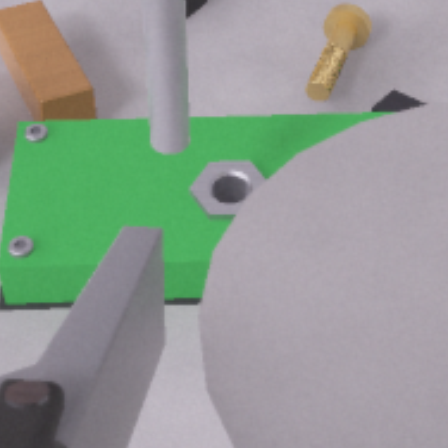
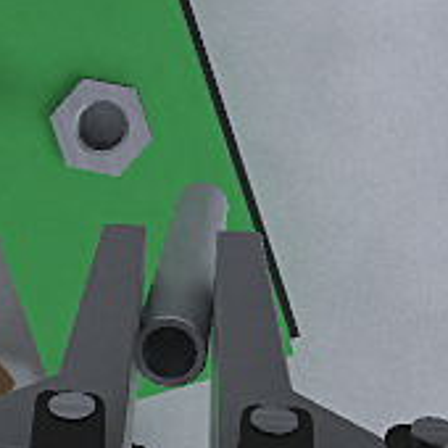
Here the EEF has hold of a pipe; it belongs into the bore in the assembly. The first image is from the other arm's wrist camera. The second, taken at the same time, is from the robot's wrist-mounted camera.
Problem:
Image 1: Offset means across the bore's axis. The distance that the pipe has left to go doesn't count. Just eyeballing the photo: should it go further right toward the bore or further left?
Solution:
It should go further right.

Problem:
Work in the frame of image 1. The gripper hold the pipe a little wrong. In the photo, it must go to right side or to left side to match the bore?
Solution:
Right side

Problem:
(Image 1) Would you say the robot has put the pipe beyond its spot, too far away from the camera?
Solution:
No

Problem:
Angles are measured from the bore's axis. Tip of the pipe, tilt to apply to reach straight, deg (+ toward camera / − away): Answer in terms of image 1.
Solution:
-3°

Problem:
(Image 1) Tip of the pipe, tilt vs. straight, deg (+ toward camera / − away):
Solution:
3°
